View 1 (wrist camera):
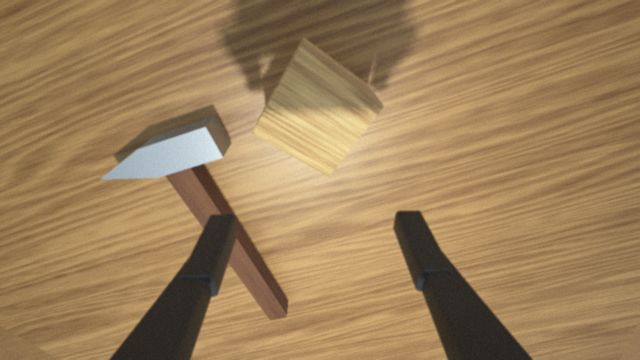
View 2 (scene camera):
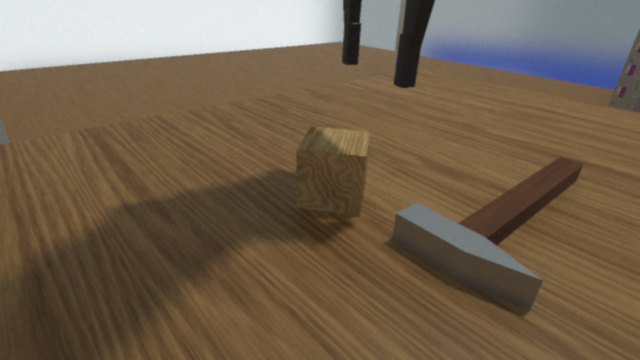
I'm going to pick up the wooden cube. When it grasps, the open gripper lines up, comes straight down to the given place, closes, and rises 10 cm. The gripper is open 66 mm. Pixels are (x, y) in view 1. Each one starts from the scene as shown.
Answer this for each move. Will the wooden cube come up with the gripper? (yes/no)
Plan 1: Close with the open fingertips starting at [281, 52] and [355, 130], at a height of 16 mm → yes
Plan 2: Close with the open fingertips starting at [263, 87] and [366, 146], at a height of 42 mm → yes
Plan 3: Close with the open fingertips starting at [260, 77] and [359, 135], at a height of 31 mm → yes
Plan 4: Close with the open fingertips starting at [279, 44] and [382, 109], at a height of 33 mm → yes
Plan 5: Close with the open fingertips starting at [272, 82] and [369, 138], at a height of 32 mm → yes
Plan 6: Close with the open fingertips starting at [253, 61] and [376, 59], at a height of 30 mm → no
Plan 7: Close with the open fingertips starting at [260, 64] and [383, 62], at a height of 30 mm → no
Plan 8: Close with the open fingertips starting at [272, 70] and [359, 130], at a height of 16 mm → yes
